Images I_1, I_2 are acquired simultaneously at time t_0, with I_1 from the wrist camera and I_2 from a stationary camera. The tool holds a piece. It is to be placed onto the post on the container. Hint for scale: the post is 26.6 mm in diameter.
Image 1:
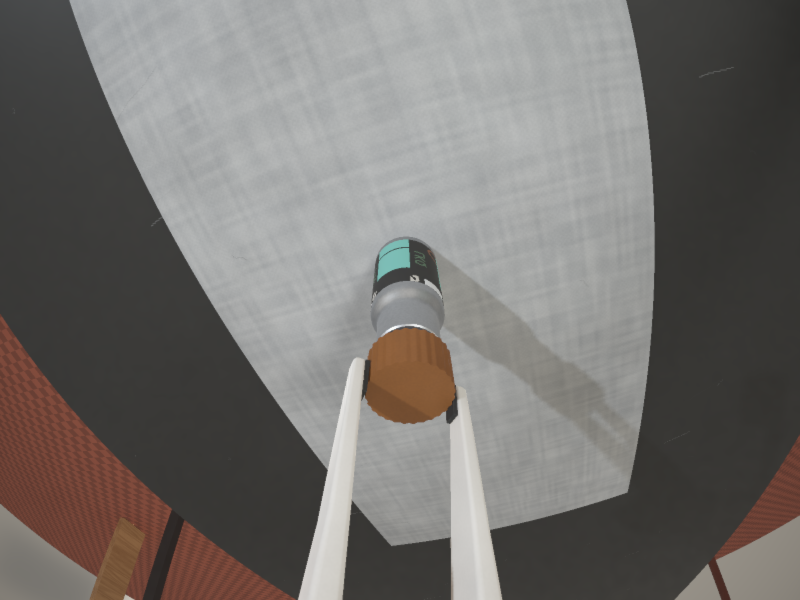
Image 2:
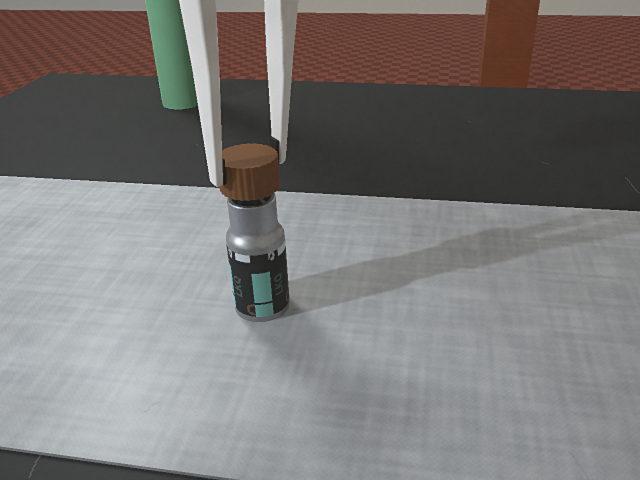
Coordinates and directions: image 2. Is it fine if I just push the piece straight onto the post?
Yes. It's lined up and straight, so slide it straight on.

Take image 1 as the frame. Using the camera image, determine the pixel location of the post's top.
x=408, y=351

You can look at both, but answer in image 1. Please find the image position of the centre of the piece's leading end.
x=409, y=361

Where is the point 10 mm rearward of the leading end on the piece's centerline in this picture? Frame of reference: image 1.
x=409, y=379

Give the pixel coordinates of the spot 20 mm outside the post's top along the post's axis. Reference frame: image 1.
x=409, y=386

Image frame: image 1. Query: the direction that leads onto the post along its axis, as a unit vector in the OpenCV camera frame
[0.00, -0.54, 0.84]

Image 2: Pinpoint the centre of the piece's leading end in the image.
x=249, y=186

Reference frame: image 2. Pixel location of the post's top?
x=251, y=196

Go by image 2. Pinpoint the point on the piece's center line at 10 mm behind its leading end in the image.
x=248, y=169

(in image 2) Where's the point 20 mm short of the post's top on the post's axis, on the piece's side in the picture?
x=247, y=163

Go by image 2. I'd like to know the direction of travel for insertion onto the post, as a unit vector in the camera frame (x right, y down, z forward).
[0.03, 0.85, 0.53]

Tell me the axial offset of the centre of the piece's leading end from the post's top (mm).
6.1

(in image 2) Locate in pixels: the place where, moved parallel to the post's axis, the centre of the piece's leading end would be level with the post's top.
x=251, y=196

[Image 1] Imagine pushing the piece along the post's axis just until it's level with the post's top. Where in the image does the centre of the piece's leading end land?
x=408, y=351

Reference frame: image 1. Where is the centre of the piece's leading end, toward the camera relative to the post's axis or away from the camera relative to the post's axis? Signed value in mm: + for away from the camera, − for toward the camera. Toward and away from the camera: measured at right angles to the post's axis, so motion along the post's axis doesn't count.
-0.2
